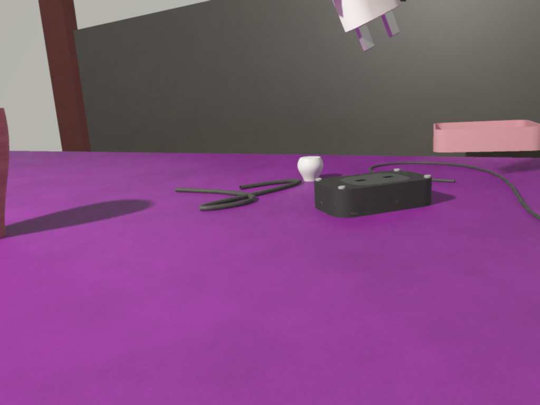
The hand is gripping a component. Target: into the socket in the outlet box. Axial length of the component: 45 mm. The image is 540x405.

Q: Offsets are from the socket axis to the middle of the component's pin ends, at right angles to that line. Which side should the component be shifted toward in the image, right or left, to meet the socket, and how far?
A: Left, 5.8 mm

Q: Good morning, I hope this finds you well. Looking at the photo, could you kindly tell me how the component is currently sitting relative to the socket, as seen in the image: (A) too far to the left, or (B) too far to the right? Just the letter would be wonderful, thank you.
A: B

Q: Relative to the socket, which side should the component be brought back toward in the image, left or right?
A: Left

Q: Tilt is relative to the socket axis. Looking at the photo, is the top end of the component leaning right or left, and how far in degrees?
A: Left, 20.5°

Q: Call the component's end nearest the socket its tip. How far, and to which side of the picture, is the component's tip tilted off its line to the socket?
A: 20.5° to the right

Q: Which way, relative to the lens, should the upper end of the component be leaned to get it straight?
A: Away from the lens
